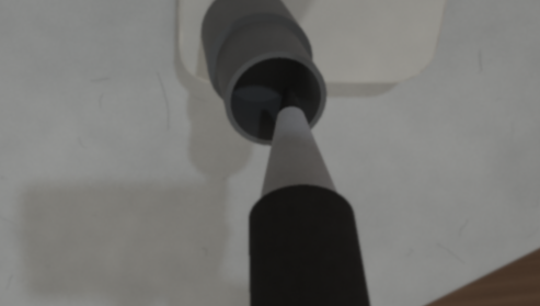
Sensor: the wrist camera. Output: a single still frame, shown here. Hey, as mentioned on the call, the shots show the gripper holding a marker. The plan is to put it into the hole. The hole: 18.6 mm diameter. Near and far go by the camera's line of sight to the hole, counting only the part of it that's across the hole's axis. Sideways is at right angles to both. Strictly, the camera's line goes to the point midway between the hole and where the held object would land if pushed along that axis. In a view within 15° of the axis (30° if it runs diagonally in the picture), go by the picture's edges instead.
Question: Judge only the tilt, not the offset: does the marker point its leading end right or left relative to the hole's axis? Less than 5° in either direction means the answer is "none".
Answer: right
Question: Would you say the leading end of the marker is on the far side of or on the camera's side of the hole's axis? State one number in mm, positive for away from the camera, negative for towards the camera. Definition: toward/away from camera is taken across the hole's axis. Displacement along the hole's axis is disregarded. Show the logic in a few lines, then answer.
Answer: Leading end at (288, 89), hole at (275, 100)
Gap along the axis ≈ 3.0 mm
Pushed straight in, it lands at (285, 84)
Its miss has a component of 10.3 px towards the camera
Scale that way ≈ 4.44 px/mm
Offset = 10.3 / 4.44 = 2.3 mm
So: -2.3
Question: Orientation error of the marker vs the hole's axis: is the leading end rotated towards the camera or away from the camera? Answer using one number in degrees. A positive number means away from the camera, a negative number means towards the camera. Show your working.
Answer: Leading end at (288, 89)
30 mm back along its center line: (298, 196)
If it were straight, that would be at (321, 156)
The difference has a component of 31.3 px away from the camera
At about 5.3 px/mm, that's 31.3 / 5.3 = 5.9 mm
Its rear end leans asin(5.9 / 30) = 11° that way, so its leading end points towards the camera
So: -11
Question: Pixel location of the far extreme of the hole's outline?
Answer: (292, 136)
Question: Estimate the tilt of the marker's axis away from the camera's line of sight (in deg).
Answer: 37
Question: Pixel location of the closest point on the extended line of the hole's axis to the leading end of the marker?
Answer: (277, 105)
